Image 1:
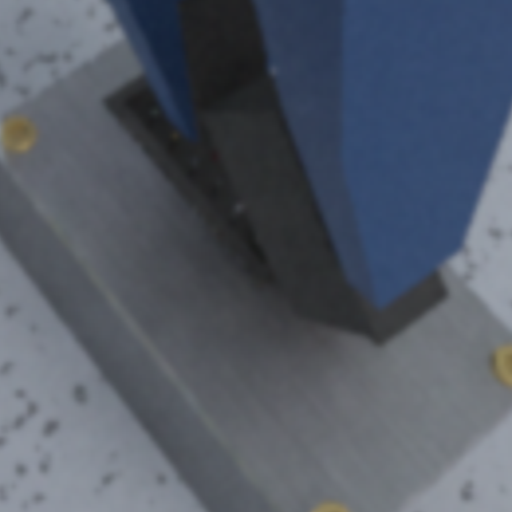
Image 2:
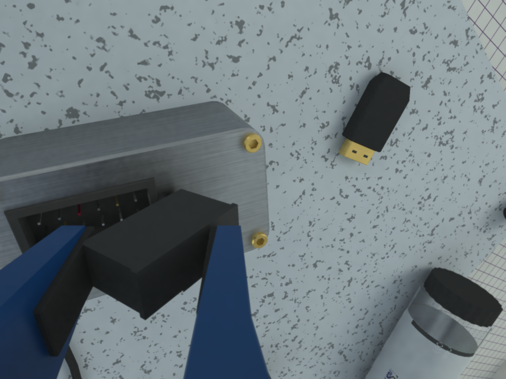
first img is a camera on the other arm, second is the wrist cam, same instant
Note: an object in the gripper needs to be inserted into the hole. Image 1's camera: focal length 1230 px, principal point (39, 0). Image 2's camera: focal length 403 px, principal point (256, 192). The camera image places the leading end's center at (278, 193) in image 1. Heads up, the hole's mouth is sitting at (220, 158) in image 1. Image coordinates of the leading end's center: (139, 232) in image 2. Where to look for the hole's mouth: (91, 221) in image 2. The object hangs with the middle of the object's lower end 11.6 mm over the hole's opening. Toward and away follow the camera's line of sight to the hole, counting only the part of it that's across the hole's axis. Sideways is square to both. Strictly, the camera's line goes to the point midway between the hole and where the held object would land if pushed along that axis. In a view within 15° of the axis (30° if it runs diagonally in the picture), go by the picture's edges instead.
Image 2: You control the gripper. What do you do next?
Swing the object's back end 33° left and 3° to the far side, pivoting on its leading end. Twist it 3° counterclockwise, as seen from its back end. Shift the object 14 mm left. Then slide it straight in.
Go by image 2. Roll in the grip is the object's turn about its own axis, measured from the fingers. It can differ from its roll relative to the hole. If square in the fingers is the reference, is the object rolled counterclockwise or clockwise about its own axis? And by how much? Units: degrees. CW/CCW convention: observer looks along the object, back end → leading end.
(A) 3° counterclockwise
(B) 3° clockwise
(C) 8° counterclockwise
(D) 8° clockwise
A
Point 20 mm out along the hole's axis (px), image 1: (240, 109)
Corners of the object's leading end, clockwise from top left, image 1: (198, 111), (264, 72), (354, 271), (292, 315)
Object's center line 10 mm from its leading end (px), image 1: (311, 198)
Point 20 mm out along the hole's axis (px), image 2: (94, 256)
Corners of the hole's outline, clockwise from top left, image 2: (17, 218), (147, 188), (155, 224), (33, 256)
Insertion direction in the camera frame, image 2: [-0.38, -0.44, 0.81]
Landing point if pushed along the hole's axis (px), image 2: (134, 214)
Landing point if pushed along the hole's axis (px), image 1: (264, 219)
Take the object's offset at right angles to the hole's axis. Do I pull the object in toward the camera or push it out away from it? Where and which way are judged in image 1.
Push it out away from the camera, 7 mm.
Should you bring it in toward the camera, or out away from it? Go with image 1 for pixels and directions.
Out away from it
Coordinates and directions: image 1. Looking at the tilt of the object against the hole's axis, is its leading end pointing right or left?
Left
